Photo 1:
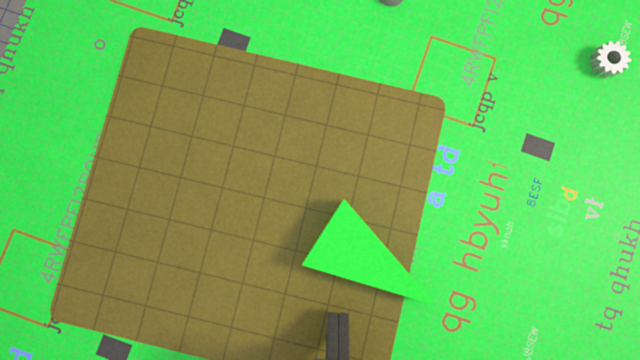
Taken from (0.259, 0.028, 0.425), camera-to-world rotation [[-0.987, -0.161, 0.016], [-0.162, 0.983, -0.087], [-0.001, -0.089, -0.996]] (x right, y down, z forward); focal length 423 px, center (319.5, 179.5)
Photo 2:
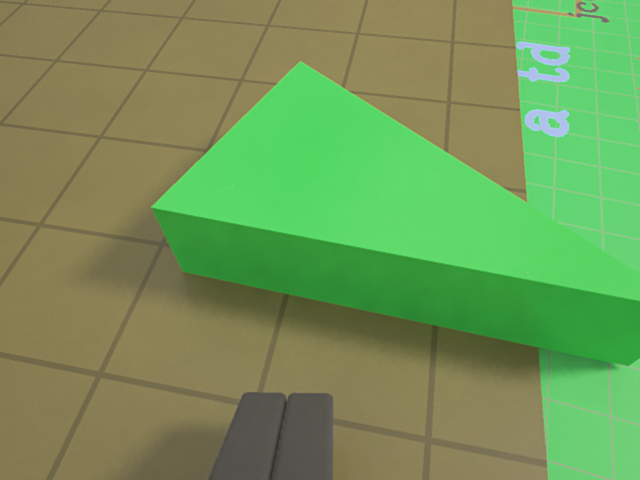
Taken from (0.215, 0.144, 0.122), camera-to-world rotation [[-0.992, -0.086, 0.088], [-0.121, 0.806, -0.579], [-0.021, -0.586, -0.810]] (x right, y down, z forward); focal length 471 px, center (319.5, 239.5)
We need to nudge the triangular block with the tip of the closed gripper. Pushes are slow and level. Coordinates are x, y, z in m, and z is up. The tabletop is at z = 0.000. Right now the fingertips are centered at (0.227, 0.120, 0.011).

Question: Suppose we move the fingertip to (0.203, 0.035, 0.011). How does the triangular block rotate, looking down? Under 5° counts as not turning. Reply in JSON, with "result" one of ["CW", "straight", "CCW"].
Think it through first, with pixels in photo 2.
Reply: The push goes from (288, 439) to (404, 172).
In photo 2, it goes mostly up.
The center of mass is at (356, 211). Projected to the push's height, it's at (356, 221).
The push's line passes right of the center of mass.
Pushing up, right of the center of mass, turns it counterclockwise.
Answer: {"result": "CCW"}

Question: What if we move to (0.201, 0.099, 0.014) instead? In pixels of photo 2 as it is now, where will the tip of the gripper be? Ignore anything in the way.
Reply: (407, 355)
